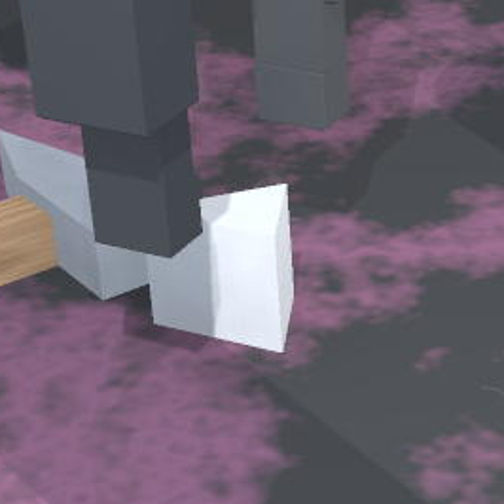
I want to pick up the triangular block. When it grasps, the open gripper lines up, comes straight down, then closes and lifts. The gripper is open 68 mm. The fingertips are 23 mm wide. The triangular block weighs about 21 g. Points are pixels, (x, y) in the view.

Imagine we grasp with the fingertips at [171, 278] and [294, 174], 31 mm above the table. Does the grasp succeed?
Yes.
